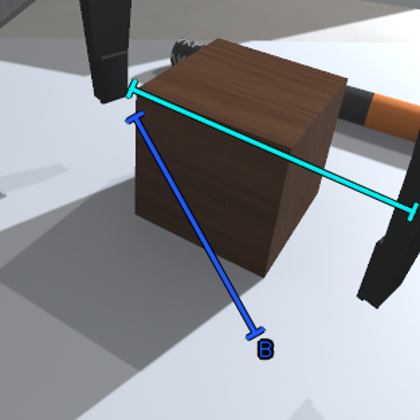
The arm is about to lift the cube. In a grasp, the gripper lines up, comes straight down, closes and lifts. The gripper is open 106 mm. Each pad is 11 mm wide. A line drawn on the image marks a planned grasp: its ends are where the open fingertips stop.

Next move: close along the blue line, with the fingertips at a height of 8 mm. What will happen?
It slips out as the fingers close.
